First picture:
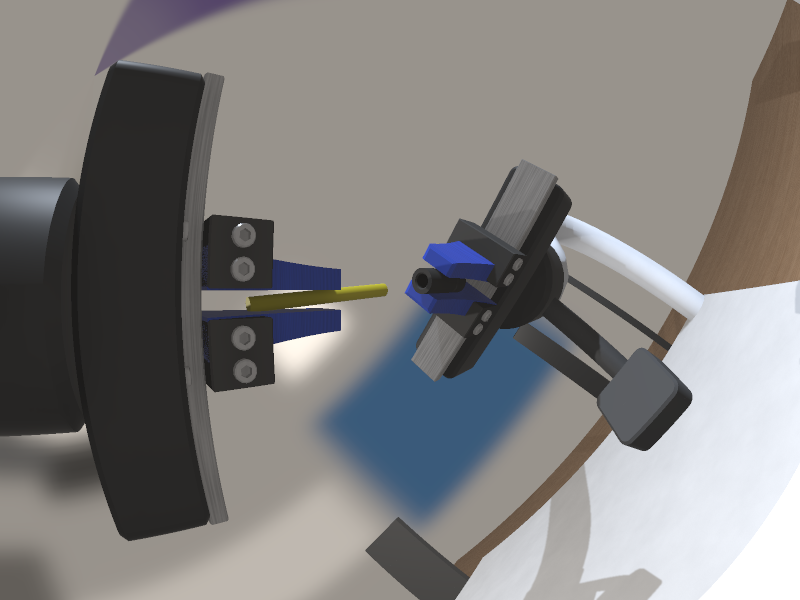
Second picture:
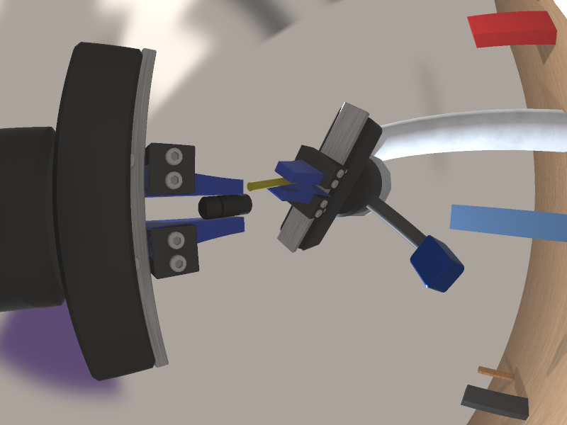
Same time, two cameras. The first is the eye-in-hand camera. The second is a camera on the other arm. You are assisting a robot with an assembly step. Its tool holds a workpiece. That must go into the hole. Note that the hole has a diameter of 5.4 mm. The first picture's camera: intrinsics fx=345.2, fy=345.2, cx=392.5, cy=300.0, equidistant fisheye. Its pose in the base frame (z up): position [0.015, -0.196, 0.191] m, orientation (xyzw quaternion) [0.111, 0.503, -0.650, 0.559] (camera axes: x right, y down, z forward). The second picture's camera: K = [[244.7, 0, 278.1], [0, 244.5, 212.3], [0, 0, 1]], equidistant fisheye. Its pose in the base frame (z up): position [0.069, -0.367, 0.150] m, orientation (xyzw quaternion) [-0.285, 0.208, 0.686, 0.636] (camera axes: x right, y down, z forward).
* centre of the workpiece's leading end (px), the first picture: (383, 289)
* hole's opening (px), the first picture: (421, 280)
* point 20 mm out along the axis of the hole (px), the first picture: (382, 281)
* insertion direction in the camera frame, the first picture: [0.71, -0.04, 0.71]
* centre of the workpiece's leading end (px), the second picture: (250, 186)
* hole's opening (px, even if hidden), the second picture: (245, 203)
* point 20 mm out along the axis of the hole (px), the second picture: (273, 201)
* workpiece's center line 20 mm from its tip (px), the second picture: (274, 182)
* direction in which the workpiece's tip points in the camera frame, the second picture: [-0.63, 0.19, -0.76]
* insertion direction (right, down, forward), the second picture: [-0.65, 0.11, -0.75]
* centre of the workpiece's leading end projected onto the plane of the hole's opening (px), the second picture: (235, 187)
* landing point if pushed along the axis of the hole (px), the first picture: (401, 289)
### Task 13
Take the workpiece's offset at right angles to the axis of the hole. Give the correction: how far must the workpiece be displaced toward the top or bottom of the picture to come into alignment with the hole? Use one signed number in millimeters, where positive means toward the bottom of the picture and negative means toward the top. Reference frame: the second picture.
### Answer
+8.4 mm
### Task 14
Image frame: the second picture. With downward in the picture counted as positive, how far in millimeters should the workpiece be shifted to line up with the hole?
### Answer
+8.4 mm
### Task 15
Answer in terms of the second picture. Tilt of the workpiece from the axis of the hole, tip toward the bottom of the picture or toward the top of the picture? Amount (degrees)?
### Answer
5° down
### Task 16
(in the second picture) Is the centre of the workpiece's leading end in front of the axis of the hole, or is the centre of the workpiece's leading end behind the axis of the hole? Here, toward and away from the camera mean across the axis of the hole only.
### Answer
behind
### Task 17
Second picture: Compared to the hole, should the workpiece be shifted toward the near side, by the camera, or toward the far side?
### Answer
Toward the near side, 6.5 mm.
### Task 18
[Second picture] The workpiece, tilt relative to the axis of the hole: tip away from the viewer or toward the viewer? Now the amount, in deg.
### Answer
1° toward
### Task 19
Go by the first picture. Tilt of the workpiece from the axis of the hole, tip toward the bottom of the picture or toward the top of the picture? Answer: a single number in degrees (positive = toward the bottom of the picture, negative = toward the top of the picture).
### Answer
-3
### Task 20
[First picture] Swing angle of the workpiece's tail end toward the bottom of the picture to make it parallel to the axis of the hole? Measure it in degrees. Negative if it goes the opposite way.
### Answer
-3
